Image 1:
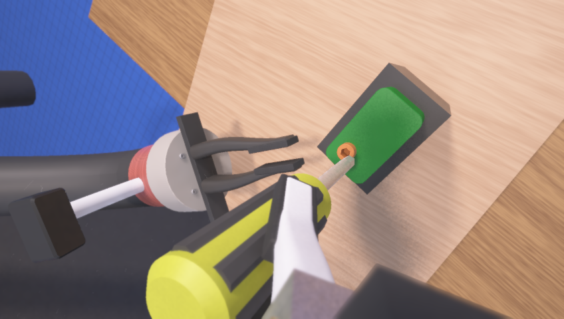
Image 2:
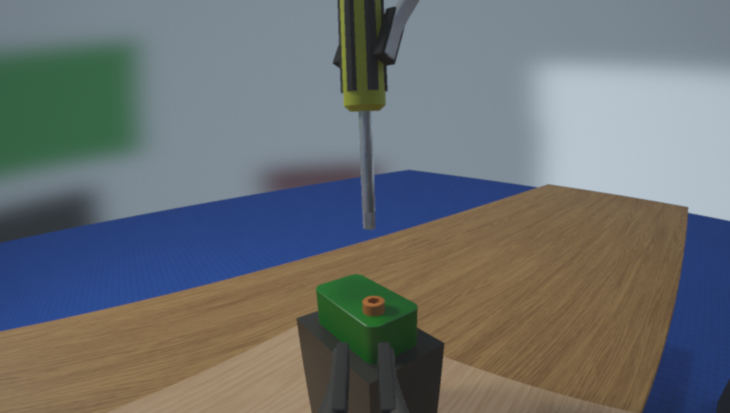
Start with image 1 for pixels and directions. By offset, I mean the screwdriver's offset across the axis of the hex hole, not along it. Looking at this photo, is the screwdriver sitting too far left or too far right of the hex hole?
It's sitting too far right.
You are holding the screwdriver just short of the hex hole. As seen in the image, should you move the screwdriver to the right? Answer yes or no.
No
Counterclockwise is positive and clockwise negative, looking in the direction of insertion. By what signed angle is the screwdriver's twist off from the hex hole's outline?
+11°
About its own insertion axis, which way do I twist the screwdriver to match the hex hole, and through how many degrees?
Clockwise, through 11 degrees.
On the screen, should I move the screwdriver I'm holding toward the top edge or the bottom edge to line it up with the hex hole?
bottom
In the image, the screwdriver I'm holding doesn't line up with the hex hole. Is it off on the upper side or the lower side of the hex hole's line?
upper
